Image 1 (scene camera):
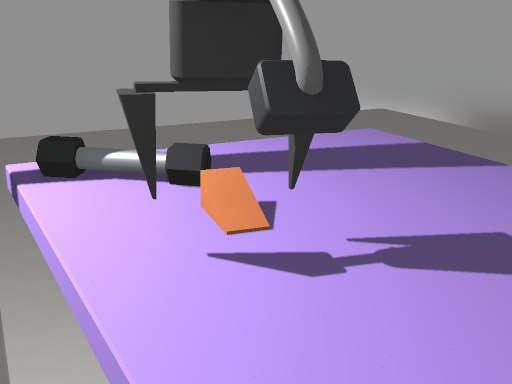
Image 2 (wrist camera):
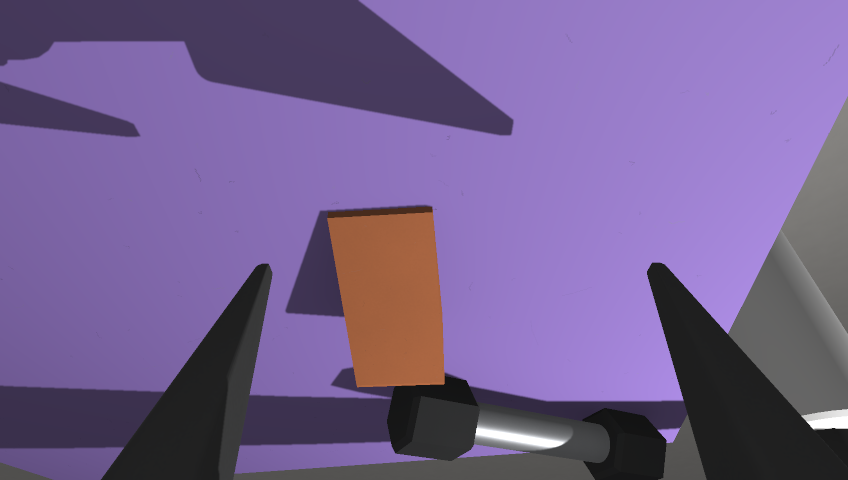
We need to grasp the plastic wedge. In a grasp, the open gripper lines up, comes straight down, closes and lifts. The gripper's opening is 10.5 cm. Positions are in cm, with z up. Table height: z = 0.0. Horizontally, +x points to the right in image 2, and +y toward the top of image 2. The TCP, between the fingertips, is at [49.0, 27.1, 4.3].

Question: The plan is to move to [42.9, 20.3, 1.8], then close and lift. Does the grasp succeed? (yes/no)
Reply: no

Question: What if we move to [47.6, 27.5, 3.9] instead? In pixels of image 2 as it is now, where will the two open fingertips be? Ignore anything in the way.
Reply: [219, 249] and [599, 248]

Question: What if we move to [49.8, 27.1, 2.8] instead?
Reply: [307, 227] and [659, 226]
